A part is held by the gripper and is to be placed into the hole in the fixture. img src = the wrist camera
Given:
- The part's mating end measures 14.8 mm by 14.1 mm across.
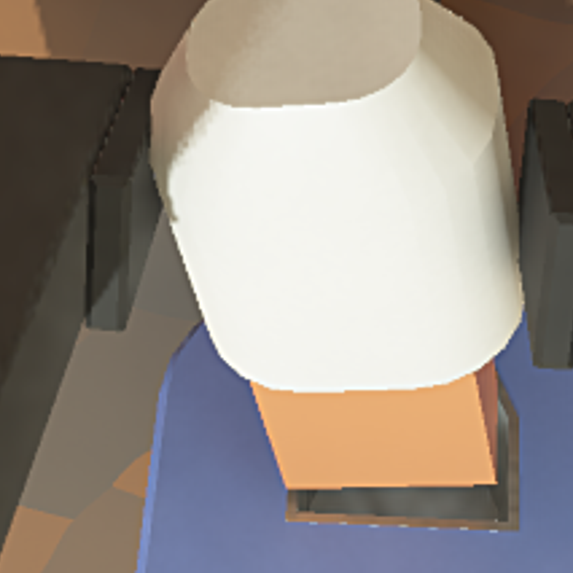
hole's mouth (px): (404, 431)
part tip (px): (395, 403)
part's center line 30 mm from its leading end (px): (327, 133)
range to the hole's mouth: 14.8 cm
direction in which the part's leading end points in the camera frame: [0.20, 0.65, 0.73]
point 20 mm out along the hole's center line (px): (406, 265)
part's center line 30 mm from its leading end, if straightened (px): (396, 131)
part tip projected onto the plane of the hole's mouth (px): (395, 422)
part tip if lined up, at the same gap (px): (405, 412)
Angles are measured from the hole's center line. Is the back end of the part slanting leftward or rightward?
It slants leftward.
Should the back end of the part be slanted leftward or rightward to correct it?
It should be slanted rightward.
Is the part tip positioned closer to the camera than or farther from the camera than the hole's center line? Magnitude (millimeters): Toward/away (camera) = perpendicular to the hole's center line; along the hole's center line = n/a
farther, 1 mm
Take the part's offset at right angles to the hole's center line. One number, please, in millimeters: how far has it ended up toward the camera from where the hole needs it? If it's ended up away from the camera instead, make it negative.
-1 mm
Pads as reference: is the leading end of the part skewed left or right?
right
